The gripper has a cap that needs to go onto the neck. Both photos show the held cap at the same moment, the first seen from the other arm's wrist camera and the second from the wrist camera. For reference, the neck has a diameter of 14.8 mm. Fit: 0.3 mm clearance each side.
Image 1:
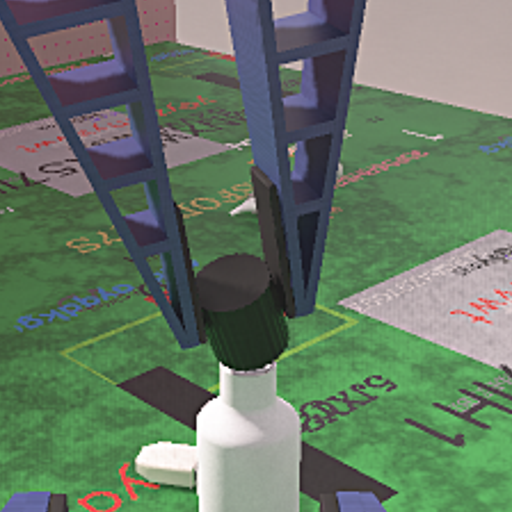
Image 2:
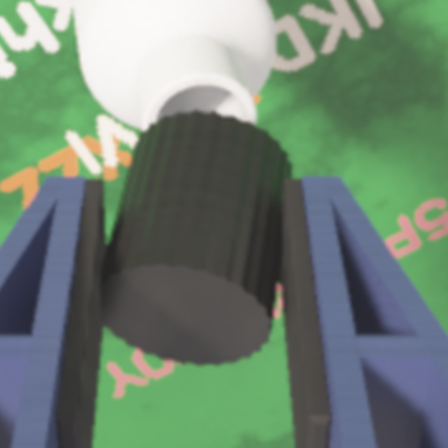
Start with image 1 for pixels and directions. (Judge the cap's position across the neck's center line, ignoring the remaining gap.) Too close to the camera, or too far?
Too close.
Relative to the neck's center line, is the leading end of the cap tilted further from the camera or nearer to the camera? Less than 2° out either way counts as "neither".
further
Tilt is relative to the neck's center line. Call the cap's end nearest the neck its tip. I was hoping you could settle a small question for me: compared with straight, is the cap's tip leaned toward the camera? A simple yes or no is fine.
No
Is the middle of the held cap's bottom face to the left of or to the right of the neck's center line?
right
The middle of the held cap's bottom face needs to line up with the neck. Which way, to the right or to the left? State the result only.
left
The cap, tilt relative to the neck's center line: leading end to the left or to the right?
right
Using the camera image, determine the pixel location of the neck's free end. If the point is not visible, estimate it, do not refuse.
[248, 362]
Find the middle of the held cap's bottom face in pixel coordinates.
[251, 341]
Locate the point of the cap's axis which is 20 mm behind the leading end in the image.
[232, 288]
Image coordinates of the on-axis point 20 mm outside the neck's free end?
[247, 293]
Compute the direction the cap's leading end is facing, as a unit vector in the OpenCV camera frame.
[0.27, 0.65, 0.71]
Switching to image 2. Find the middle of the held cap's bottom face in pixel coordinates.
[212, 164]
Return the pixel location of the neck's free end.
[200, 123]
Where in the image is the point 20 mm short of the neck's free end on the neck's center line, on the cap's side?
[228, 221]
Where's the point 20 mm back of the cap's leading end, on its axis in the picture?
[185, 300]
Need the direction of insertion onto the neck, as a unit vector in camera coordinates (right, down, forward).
[-0.15, -0.49, 0.86]
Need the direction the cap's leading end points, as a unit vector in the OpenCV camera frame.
[0.17, -0.69, 0.70]
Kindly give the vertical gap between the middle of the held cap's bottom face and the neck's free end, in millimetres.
6.9 mm
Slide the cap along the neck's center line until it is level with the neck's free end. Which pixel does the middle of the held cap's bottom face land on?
[203, 133]
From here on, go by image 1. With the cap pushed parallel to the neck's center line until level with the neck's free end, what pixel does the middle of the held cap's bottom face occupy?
[251, 364]
